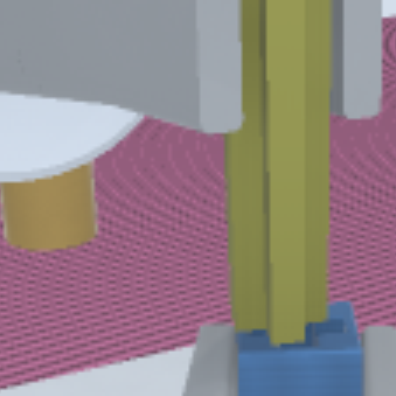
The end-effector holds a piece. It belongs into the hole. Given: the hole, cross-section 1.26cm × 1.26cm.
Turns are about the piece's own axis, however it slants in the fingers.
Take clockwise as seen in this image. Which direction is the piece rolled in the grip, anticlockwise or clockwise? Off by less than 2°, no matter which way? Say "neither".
clockwise
